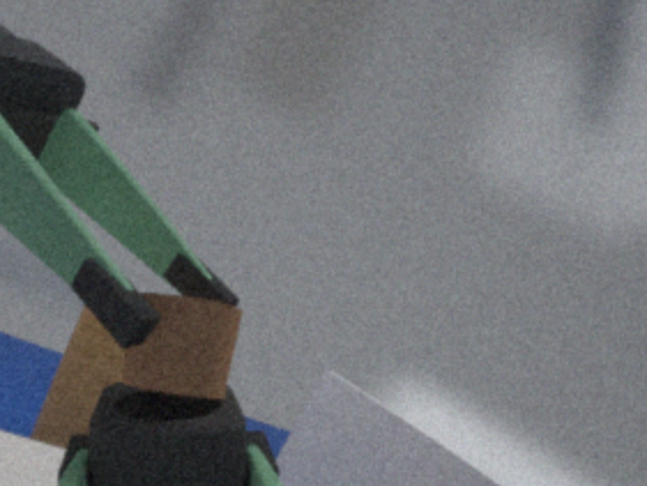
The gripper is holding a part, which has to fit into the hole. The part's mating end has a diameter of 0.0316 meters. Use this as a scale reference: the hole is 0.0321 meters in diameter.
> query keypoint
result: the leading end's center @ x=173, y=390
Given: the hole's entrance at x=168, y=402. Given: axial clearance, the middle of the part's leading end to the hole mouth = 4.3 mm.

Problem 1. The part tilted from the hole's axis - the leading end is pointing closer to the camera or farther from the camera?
closer
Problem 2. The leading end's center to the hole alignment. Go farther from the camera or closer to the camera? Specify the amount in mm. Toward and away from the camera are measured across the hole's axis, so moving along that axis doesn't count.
Unclear from this view: somewhere between 6.0 mm closer and 4.0 mm farther. A closer look or another angle would help.
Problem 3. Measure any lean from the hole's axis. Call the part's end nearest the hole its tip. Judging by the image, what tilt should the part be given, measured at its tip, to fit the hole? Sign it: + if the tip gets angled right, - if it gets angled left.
10°
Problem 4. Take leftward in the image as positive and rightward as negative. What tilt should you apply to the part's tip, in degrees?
-10°
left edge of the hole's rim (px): x=114, y=403
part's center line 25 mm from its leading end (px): x=185, y=305
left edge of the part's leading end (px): x=122, y=382
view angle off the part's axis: 87 degrees
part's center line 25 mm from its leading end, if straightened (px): x=171, y=304
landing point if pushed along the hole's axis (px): x=173, y=404
